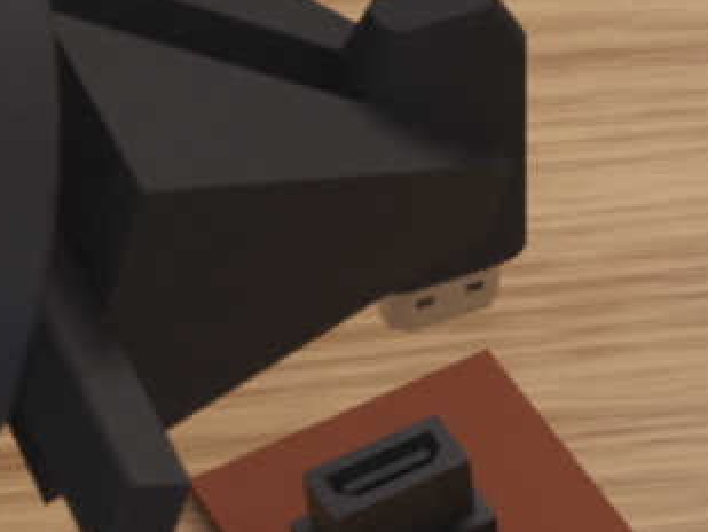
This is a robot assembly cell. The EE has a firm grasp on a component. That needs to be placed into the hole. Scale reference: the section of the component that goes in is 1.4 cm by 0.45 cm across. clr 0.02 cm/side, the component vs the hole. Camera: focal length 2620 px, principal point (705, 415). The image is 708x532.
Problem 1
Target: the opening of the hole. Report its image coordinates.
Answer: (386, 466)
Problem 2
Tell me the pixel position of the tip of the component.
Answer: (442, 308)
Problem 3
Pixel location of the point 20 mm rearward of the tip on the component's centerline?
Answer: (438, 178)
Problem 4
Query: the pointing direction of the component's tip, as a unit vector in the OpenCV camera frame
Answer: [-0.05, 0.68, 0.73]
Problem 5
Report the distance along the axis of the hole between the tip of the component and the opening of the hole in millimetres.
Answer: 23.9 mm
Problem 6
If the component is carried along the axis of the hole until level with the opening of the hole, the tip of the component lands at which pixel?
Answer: (456, 447)
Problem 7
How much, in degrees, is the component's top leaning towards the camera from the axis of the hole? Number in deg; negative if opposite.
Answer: 0
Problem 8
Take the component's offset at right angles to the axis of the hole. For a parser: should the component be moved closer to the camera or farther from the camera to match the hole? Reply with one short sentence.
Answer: It should be moved closer to the camera.
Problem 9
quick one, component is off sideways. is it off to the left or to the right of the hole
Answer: to the right
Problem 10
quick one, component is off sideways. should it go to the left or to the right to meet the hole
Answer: to the left
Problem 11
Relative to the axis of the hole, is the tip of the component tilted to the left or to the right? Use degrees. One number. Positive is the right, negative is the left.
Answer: -3
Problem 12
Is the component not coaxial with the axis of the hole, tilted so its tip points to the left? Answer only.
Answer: Yes
